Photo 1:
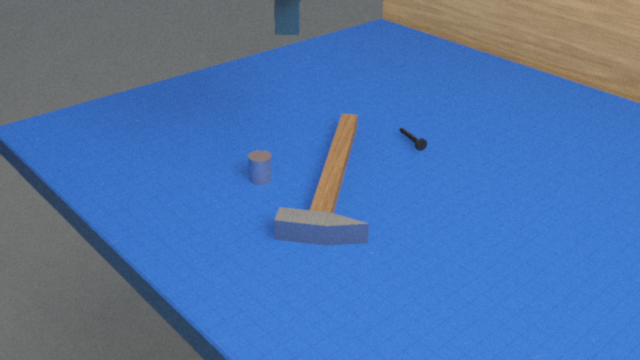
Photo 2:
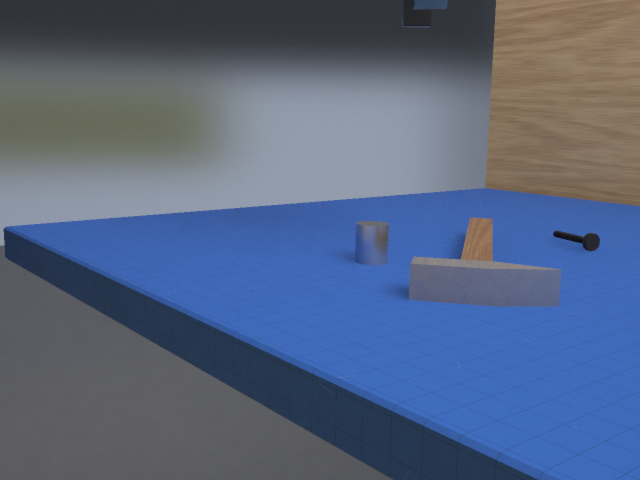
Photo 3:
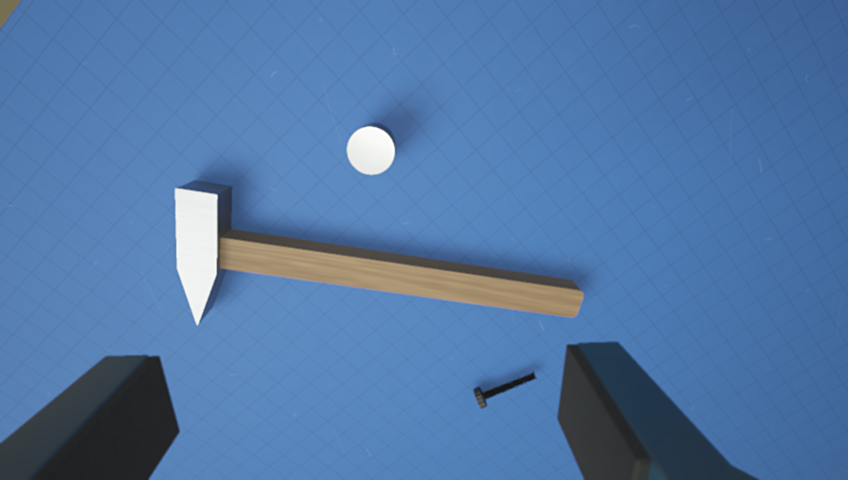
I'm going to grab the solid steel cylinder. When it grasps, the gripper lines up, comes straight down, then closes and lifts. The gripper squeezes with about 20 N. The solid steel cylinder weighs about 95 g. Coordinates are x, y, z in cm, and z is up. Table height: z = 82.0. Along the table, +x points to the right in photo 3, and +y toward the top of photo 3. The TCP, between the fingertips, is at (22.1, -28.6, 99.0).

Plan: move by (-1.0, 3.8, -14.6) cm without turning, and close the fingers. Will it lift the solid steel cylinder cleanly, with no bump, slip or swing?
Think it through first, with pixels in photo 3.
Open fingertips: (286, 135) and (453, 133)
Their height above the table: 2.4 cm
Way in: clear.
The fingers overlap it by 0.4 cm from their tips.
Width at the pads: 2.3 cm
Once gripped, the pads press on it head-on.
Weight: about 95 g
Center of mass: (372, 147), 0.5 cm horizontally from the middle of where it's gripped
The pads can hold that.
Answer: Yes

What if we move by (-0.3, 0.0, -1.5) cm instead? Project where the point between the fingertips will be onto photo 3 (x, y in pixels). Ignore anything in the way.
(360, 348)

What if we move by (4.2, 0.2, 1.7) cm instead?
(593, 436)

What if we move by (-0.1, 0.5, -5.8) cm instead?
(378, 260)

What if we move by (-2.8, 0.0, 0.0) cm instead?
(239, 391)

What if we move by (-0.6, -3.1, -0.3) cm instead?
(349, 479)

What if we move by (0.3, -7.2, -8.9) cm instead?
(397, 385)
